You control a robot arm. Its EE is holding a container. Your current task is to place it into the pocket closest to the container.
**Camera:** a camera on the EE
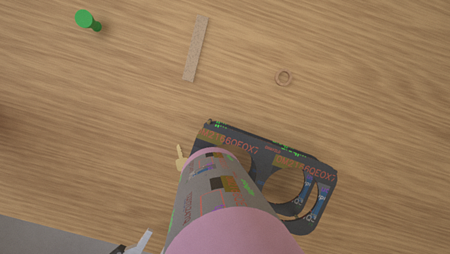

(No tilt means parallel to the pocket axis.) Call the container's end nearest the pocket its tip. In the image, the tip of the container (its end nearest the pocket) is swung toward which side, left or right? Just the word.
left
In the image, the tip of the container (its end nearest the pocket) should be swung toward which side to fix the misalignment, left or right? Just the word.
right
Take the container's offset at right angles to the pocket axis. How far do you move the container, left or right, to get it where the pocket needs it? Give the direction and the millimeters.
15.8 mm right
